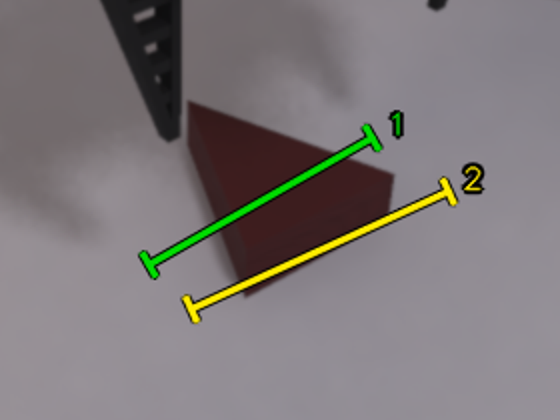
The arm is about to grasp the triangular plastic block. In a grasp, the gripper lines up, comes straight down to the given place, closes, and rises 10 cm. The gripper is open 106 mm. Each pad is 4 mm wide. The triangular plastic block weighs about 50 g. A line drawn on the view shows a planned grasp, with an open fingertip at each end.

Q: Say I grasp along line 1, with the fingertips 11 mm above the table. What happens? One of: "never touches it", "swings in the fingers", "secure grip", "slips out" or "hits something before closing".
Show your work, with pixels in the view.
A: Open fingertips: (149, 264) and (372, 137)
Way in: clear.
The fingers overlap it by 11 mm from their tips.
Width at the pads: 44 mm
Once gripped, the pads press on it about 20° from head-on.
Weight: about 50 g
Center of mass: (272, 193), 1 mm horizontally from the middle of where it's gripped
The pads can hold that.
Answer: secure grip
